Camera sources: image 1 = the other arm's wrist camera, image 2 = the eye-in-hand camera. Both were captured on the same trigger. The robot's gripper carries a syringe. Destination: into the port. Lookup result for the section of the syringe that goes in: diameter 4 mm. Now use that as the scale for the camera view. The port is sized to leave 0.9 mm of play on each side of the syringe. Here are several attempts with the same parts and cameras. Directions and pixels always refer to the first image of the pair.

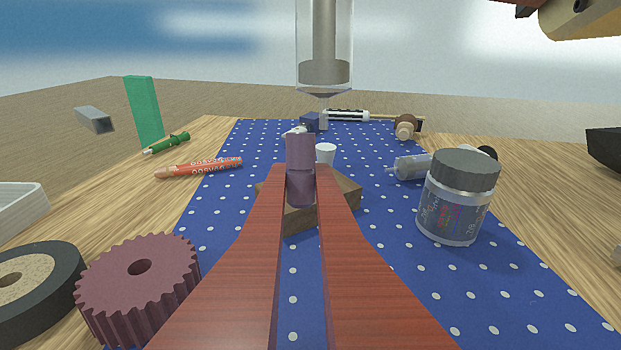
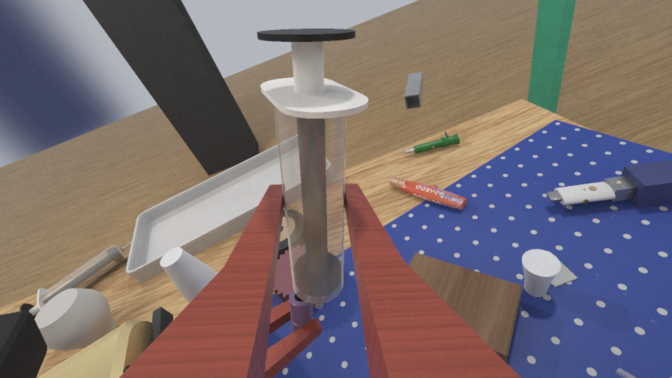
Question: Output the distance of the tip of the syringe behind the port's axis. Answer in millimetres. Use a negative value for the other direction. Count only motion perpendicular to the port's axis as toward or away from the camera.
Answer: 6
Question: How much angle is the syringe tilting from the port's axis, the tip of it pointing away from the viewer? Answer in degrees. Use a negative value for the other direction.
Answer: 2
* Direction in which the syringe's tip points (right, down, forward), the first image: [0.01, 0.99, 0.15]

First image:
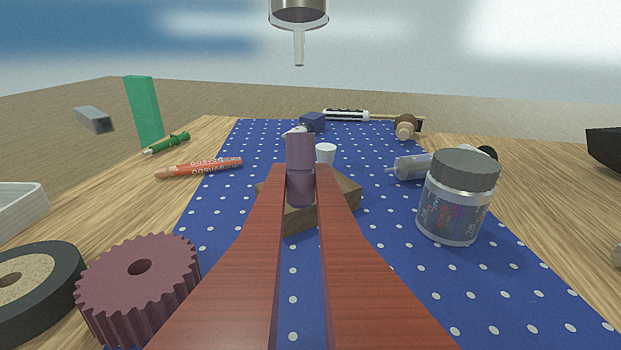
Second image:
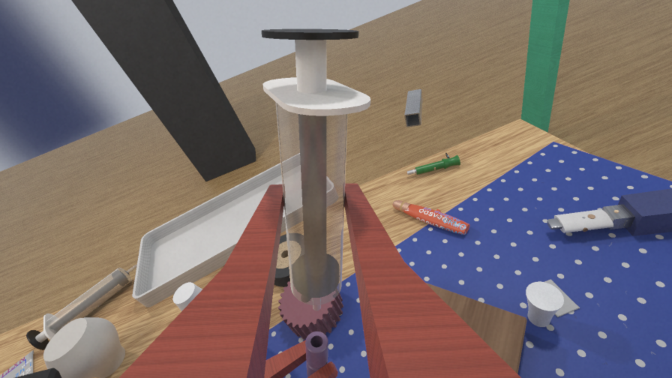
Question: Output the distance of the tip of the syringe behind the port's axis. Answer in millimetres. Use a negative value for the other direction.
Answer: 0
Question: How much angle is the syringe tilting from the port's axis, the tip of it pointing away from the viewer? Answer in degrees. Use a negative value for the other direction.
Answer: 0
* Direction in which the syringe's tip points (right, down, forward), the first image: [0.01, 0.99, 0.13]

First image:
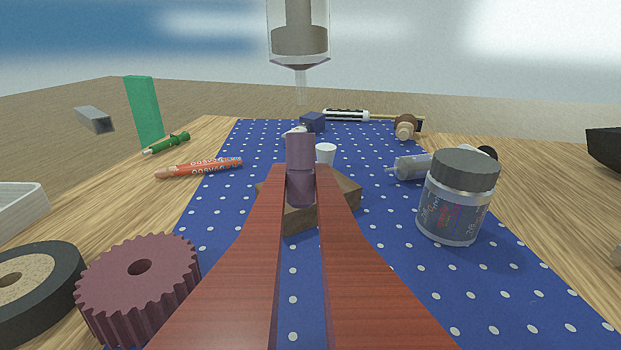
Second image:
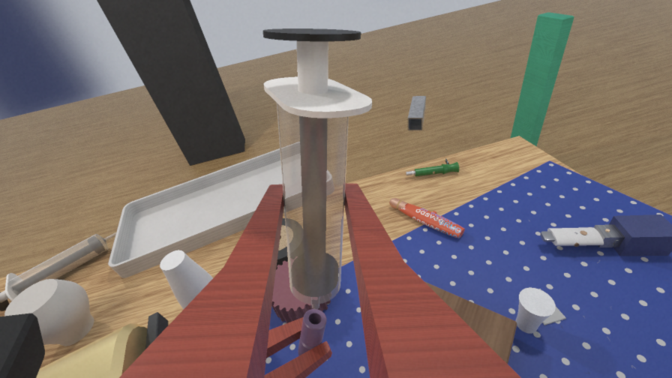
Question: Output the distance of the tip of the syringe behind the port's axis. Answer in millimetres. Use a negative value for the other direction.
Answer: -1
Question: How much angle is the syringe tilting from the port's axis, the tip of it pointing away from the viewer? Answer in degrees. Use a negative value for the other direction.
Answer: 7
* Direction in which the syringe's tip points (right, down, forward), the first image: [0.04, 0.97, 0.25]
